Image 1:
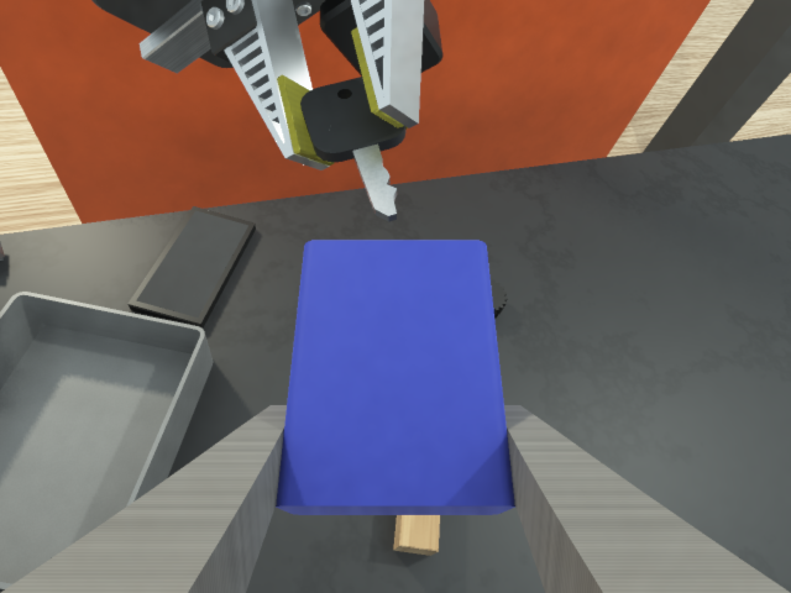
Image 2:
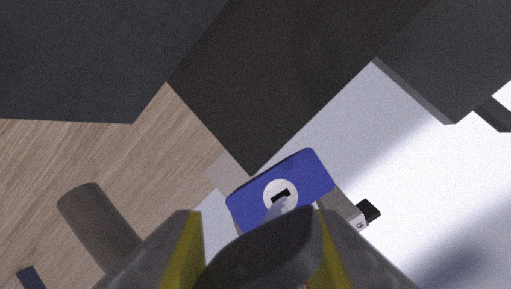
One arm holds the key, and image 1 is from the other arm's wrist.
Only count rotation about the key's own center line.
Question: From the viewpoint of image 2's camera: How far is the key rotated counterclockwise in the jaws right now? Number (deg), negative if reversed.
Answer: 31
